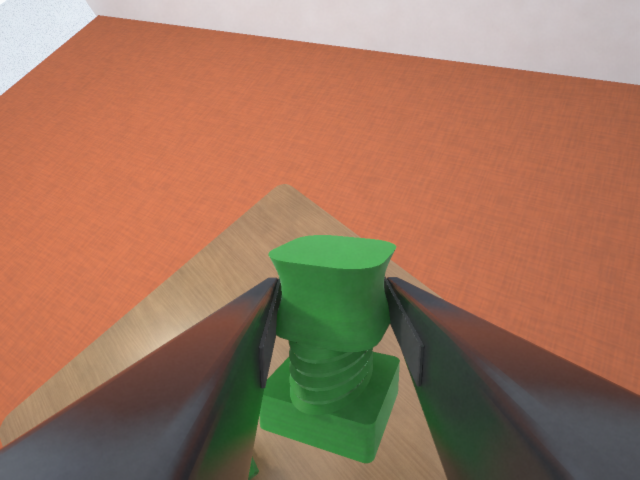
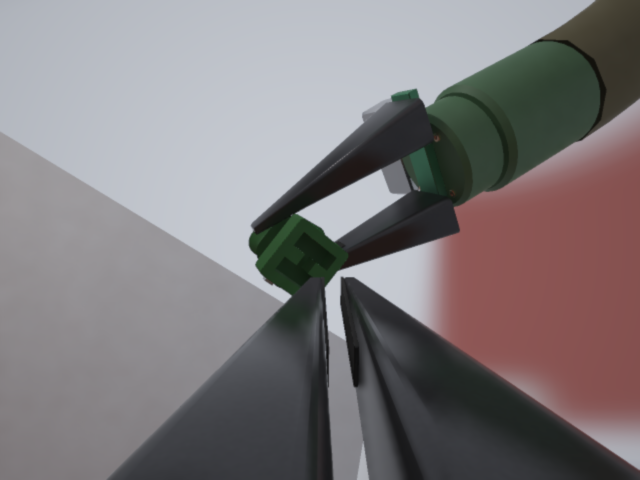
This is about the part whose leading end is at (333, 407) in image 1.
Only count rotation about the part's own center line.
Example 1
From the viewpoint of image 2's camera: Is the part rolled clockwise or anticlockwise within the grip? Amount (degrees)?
anticlockwise, 24°
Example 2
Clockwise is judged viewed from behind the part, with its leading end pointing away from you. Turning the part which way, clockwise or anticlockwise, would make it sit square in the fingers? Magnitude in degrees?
anticlockwise, 24°
